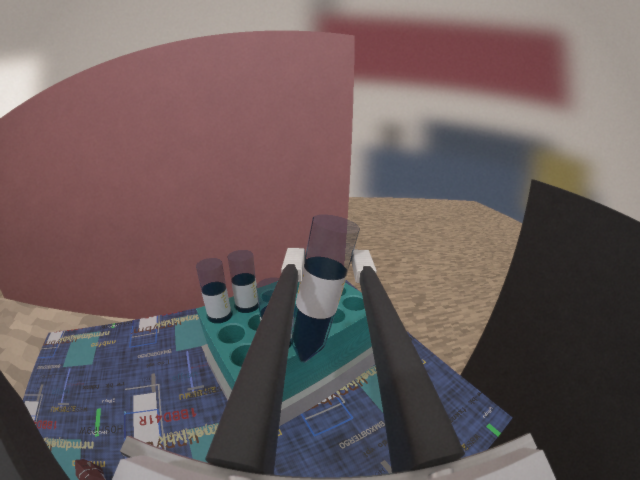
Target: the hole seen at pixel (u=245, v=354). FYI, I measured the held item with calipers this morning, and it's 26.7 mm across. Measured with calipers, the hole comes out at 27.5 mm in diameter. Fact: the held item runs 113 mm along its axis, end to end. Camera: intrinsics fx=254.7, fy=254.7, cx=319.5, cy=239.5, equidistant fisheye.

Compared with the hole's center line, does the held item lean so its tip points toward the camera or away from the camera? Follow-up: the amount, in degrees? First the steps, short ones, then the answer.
Tip at (302, 359)
50 mm back along its center line: (314, 312)
If it were straight, that would be at (301, 310)
The difference has a component of 2.5 px toward the camera
At about 0.98 px/mm, that's 2.5 / 0.98 = 2.6 mm
Its rear end leans asin(2.6 / 50) = 3° that way, so its tip points away from the camera
Answer: away, 3°
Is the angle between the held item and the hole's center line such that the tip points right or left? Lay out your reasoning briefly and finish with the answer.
Tip at (302, 359)
50 mm back along its center line: (314, 312)
If it were straight, that would be at (301, 310)
The difference has a component of 12.3 px right
At about 1.5 px/mm, that's 12.3 / 1.5 = 8.2 mm
Its rear end leans asin(8.2 / 50) = 9° that way, so its tip points left
Answer: left
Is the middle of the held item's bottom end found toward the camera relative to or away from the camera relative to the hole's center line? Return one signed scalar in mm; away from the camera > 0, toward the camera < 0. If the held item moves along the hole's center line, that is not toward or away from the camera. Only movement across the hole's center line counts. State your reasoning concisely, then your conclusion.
Tip at (302, 359), hole at (245, 354)
Gap along the axis ≈ 18.6 mm
Pushed straight in, it lands at (303, 373)
Its miss has a component of 25.5 px toward the camera
Scale that way ≈ 0.87 px/mm
Offset = 25.5 / 0.87 = 29.3 mm
Answer: -29.3
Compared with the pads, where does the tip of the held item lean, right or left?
left
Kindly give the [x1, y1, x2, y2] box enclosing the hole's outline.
[230, 343, 260, 366]
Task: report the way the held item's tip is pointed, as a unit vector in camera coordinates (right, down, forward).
[-0.20, 0.90, 0.39]
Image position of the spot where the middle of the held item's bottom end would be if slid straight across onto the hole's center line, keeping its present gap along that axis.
(242, 340)
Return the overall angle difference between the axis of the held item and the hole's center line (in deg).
10°
